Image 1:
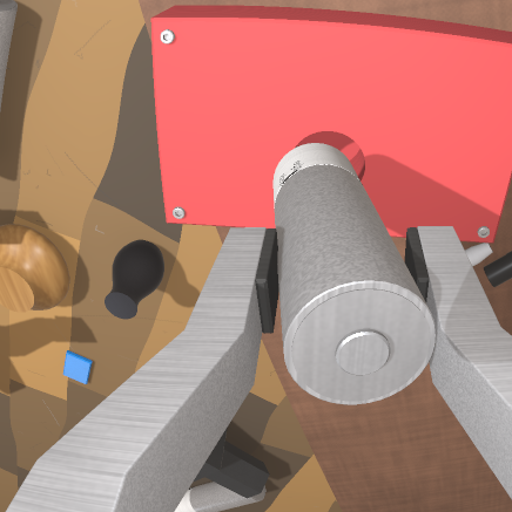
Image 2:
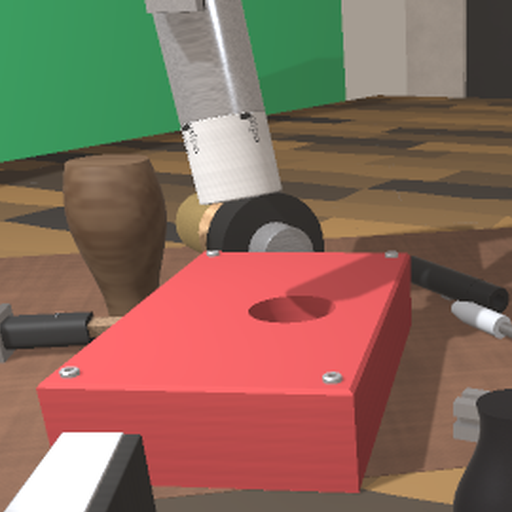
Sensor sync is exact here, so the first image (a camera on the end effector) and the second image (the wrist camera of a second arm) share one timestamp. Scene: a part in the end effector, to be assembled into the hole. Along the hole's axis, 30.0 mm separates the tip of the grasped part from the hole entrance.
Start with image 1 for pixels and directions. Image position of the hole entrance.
(327, 165)
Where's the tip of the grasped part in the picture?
(314, 182)
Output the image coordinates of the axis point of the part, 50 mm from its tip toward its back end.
(341, 277)
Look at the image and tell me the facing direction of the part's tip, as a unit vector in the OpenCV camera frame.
[-0.17, -0.42, 0.89]
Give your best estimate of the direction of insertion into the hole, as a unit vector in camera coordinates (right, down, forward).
[-0.03, -0.56, 0.82]
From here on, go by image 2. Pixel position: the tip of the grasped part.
(241, 198)
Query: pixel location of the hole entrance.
(292, 308)
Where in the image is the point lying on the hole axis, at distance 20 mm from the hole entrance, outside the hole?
(285, 235)
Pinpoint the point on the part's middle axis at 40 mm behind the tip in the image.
(201, 26)
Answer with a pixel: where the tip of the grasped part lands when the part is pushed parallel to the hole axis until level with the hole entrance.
(254, 312)
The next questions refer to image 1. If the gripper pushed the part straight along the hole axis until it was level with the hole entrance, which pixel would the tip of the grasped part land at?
(318, 136)
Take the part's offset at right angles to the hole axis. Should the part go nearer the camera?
No
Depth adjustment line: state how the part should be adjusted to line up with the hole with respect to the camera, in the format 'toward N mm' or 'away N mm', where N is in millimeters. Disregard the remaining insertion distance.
away 9.7 mm
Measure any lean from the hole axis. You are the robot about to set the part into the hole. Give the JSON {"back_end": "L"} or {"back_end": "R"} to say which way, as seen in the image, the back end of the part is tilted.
{"back_end": "R"}
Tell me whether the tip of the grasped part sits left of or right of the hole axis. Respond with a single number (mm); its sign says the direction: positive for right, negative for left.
-3.4
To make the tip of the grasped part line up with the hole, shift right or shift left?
Right
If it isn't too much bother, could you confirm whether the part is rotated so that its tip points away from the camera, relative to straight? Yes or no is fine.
Yes
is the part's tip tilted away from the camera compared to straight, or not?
yes
